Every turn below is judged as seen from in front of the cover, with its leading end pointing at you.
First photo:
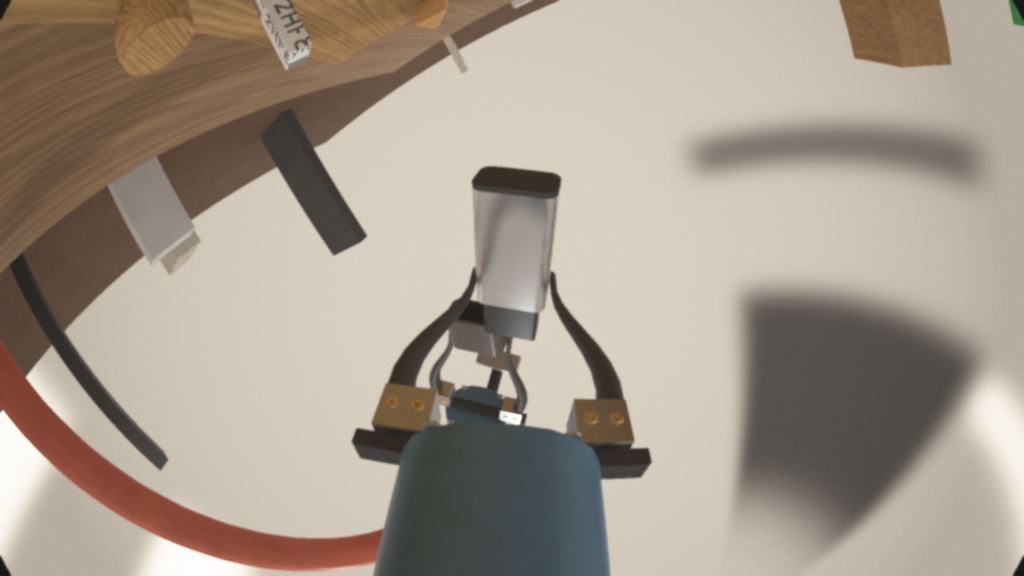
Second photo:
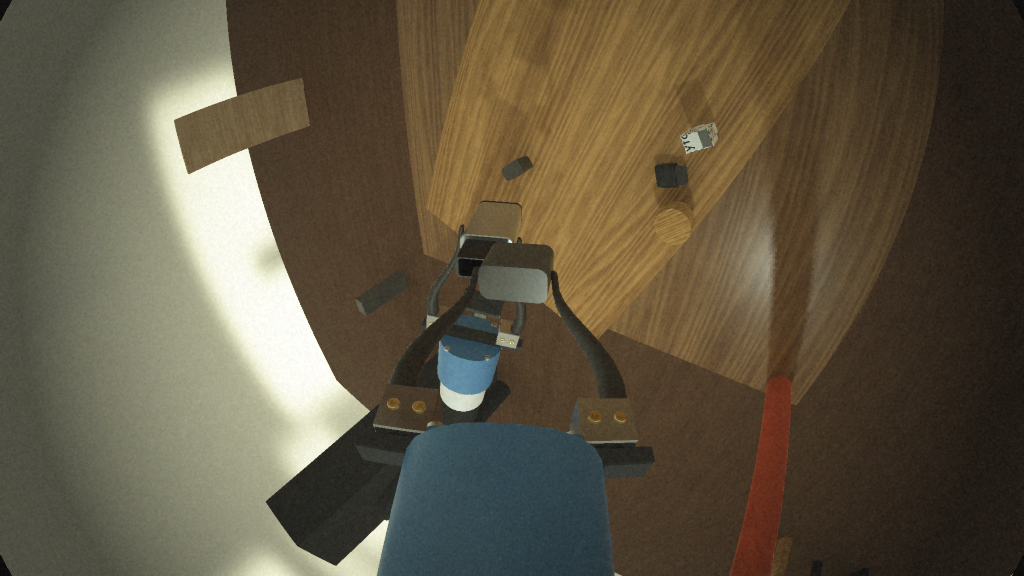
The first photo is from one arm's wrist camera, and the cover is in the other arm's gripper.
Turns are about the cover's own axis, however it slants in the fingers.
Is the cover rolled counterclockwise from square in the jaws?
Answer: no

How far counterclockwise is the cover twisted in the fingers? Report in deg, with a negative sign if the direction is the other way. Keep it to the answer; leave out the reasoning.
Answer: -5
